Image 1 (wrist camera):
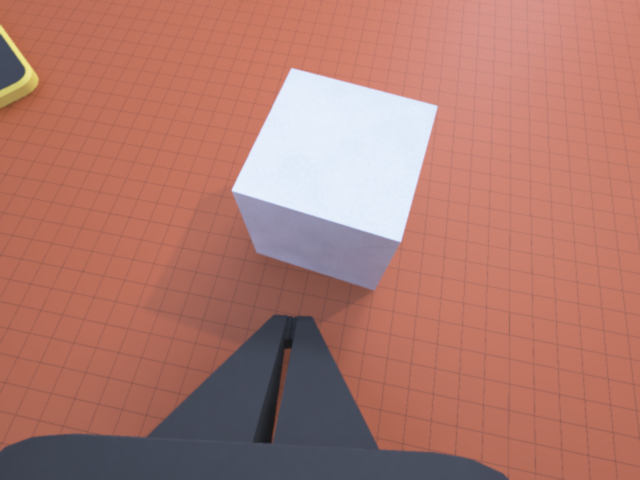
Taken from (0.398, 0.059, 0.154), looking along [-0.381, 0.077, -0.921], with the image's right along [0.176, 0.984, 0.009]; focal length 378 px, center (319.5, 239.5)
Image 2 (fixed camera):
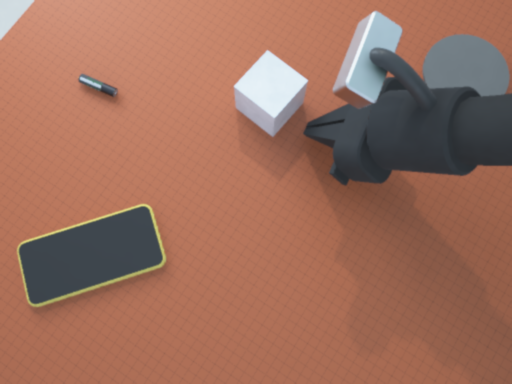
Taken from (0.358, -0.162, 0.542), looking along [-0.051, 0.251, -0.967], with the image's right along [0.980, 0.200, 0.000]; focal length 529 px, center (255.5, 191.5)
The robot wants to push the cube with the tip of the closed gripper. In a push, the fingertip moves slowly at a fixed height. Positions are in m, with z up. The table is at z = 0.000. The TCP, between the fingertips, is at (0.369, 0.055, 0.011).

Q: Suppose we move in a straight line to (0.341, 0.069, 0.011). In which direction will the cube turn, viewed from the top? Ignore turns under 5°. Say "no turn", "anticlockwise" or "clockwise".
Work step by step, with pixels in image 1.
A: The push goes from (293, 320) to (318, 244).
In image 1, it goes mostly up.
The center of mass is at (336, 188). Projected to the push's height, it's at (334, 206).
The push's line passes through the center of mass.
Pushing up, through the center of mass, slides it with almost no turn.
Answer: no turn
